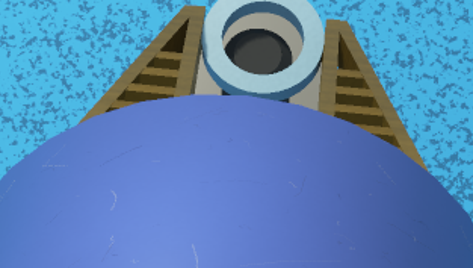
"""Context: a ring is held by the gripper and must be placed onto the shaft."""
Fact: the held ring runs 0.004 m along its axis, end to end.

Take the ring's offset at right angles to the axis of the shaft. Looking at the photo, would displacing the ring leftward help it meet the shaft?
Yes
